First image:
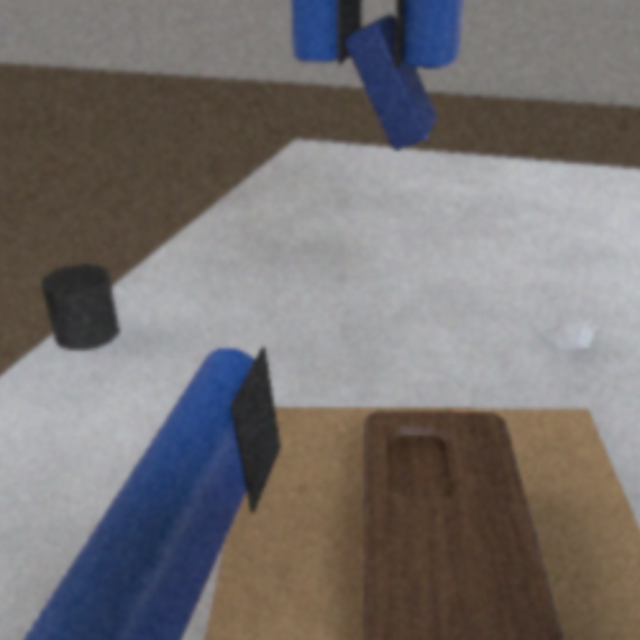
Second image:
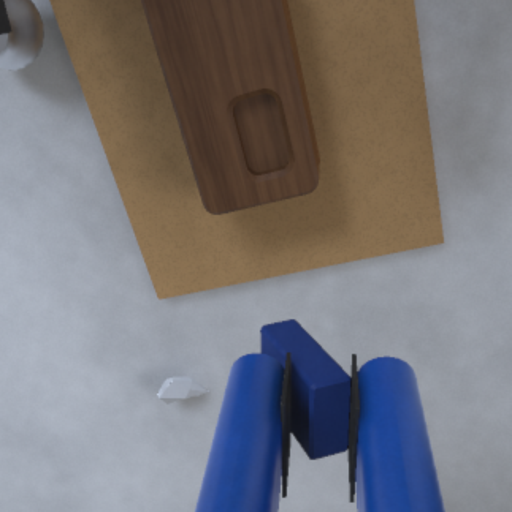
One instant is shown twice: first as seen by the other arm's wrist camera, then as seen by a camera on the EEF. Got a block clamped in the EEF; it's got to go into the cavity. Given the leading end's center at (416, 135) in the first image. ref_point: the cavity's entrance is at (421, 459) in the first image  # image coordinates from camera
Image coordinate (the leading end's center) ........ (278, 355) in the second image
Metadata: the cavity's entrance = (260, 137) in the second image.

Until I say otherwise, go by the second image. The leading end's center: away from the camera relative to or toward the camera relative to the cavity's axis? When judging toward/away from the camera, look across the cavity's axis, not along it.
Away
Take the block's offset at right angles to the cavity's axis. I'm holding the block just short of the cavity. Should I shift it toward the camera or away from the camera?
I should shift it toward the camera.
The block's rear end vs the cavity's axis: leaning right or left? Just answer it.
Right
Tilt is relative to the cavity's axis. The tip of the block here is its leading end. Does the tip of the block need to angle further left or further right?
Further right
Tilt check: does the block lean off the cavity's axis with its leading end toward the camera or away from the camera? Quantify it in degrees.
Away, 7.5°
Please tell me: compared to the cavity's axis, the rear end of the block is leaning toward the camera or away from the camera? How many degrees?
Toward, 7.5°
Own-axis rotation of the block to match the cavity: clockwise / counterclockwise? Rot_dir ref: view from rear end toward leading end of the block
Counterclockwise
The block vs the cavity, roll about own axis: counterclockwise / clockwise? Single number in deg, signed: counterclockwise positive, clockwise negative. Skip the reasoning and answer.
-12.5
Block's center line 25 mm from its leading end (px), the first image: (373, 36)
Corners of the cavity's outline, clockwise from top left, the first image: (392, 430), (444, 430), (453, 492), (395, 492)
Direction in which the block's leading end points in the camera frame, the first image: [0.44, 0.81, 0.38]
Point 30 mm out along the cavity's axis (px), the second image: (250, 161)
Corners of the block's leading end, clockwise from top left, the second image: (261, 326), (292, 320), (293, 383), (264, 390)
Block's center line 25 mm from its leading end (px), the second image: (325, 413)
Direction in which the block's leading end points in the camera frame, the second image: [-0.29, -0.45, 0.85]
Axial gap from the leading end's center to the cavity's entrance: 72 mm
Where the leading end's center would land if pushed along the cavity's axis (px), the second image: (293, 243)
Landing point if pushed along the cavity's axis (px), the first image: (406, 378)
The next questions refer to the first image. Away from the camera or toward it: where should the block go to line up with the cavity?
Toward it
